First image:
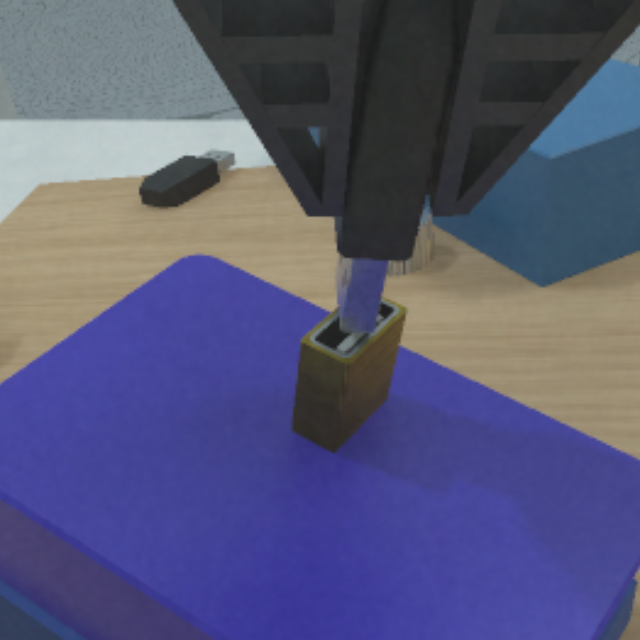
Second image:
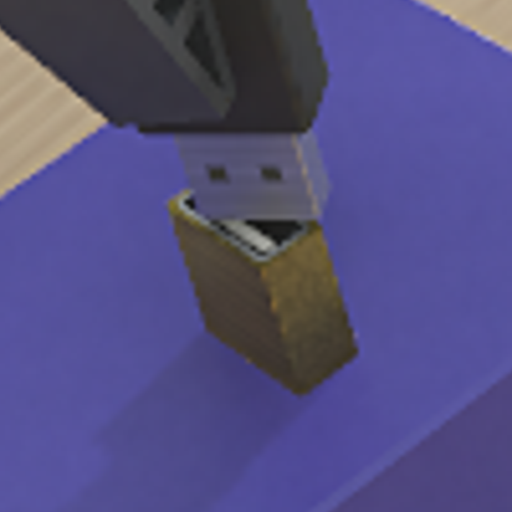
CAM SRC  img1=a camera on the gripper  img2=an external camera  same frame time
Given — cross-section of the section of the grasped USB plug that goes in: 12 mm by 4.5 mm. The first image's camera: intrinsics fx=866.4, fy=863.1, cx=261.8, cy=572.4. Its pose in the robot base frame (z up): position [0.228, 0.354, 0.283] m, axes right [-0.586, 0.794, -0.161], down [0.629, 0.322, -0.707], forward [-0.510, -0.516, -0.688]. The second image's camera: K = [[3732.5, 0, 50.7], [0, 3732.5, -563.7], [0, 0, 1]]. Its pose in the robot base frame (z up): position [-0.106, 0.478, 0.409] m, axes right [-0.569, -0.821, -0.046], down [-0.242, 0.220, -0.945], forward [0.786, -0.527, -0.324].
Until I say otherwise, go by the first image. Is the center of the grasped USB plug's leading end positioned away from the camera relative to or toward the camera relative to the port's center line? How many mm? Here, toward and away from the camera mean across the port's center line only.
Away, 2.4 mm

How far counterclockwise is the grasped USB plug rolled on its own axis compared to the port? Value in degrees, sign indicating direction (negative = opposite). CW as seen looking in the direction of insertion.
36.3

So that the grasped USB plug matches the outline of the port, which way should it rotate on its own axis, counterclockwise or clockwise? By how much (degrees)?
Clockwise, 36.3°

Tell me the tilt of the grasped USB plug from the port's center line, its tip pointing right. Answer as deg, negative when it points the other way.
-0.8

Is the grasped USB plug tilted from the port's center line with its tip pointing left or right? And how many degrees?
Left, 0.8°

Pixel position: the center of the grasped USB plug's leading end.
[354, 305]

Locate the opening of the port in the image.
[355, 324]

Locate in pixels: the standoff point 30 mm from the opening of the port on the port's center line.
[395, 87]

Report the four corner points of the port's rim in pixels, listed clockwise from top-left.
[312, 339], [364, 294], [396, 309], [346, 356]

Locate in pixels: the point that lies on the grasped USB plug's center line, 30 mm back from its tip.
[397, 64]

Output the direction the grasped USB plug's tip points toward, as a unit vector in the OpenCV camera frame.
[-0.07, 0.60, 0.80]

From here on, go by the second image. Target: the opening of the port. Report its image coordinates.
[242, 214]

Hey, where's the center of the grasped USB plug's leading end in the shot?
[265, 204]

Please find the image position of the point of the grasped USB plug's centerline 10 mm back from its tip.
[239, 122]

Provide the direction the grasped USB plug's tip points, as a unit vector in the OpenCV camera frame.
[0.26, 0.85, 0.46]

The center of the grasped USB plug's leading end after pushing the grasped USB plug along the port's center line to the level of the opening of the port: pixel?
[268, 213]

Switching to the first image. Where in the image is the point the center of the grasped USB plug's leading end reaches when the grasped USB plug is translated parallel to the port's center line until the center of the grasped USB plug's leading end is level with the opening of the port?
[352, 312]

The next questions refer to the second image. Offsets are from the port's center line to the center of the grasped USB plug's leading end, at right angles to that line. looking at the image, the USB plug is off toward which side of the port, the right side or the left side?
the right side

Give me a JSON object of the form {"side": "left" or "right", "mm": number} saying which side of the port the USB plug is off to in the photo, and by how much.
{"side": "right", "mm": 2.3}
